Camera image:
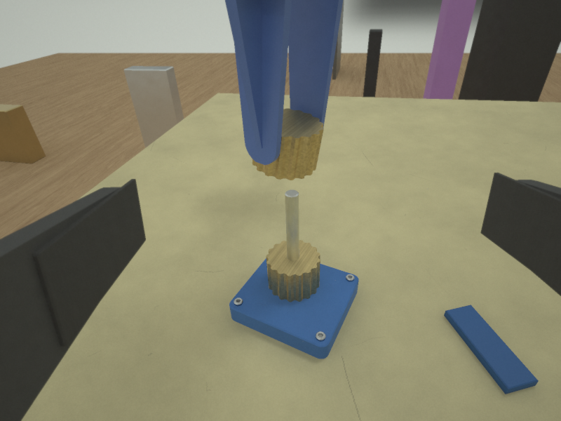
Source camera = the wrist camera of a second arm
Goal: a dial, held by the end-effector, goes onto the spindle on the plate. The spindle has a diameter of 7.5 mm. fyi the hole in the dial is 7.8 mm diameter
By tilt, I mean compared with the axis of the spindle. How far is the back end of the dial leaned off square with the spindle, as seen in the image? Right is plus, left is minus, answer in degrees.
8°
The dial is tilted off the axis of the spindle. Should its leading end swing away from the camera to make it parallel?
no
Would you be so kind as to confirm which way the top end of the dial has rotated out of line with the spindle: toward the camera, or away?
Toward
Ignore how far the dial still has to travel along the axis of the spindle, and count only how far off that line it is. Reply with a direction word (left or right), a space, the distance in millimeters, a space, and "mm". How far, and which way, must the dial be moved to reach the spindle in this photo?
right 3.6 mm
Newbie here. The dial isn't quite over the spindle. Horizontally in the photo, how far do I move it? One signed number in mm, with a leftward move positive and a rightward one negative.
-3.6 mm
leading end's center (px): (284, 162)
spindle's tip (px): (291, 192)
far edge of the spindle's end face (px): (291, 189)
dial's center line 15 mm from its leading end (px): (287, 135)
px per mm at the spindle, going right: 1.9
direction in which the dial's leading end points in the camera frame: [-0.10, 0.78, 0.62]
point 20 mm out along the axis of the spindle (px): (291, 159)
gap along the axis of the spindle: 17.4 mm
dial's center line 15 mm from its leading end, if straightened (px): (283, 134)
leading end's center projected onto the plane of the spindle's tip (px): (285, 191)
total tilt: 9 degrees
